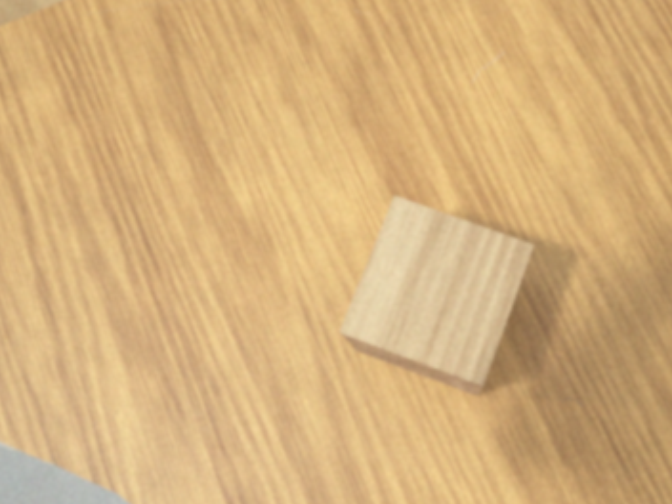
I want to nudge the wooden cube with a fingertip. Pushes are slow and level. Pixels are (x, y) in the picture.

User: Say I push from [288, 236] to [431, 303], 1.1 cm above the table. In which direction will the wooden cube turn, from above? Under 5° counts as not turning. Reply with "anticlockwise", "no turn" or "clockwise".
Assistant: no turn
